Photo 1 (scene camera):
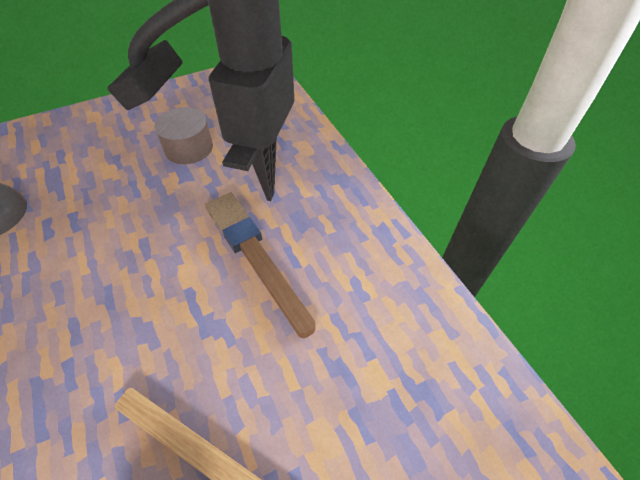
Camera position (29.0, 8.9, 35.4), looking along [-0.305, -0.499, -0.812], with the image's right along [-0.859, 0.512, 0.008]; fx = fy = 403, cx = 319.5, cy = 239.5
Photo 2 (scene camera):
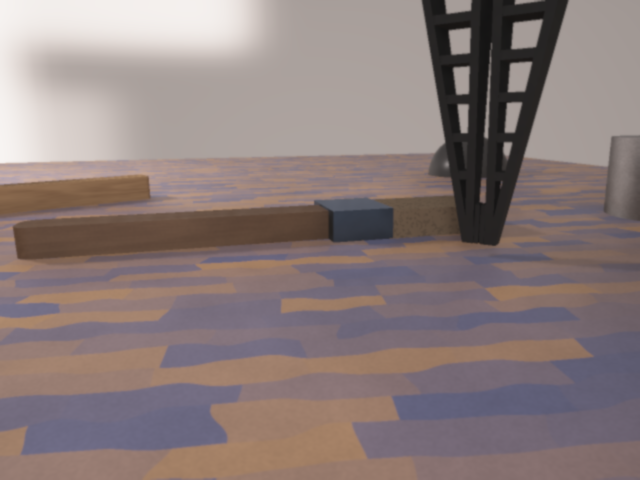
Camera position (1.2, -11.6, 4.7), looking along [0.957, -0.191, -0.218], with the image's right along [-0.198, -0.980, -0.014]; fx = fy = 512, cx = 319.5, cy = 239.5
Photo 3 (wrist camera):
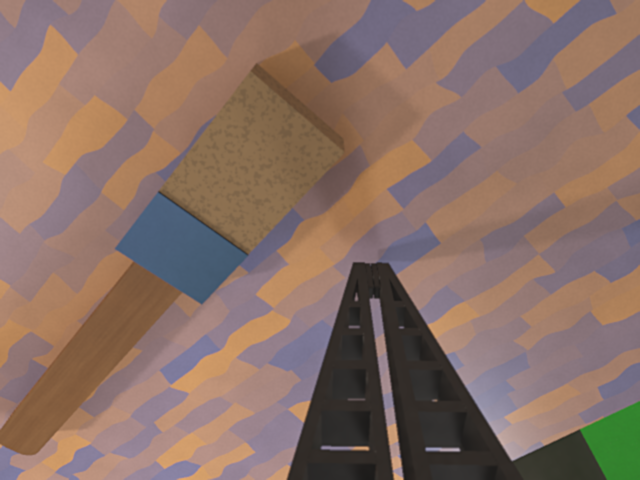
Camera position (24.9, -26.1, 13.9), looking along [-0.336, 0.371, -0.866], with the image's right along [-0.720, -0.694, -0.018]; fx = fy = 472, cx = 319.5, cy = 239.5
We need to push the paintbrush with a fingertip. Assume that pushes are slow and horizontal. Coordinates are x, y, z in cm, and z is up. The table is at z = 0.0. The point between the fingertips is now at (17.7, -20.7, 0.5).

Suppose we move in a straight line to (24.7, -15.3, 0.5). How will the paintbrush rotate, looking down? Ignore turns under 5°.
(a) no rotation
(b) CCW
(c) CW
b

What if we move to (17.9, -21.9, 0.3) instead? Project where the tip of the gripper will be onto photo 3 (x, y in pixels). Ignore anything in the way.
(392, 241)
